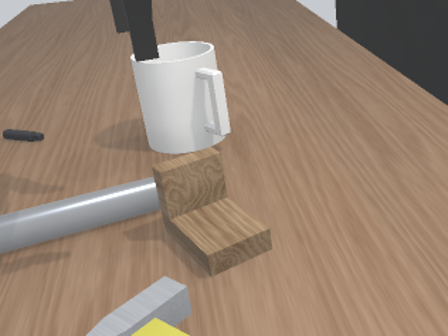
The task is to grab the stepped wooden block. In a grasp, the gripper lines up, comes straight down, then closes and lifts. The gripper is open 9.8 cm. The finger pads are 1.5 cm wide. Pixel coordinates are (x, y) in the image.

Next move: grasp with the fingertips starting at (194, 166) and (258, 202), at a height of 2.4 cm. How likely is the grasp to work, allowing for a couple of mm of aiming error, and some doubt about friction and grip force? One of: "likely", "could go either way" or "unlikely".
could go either way
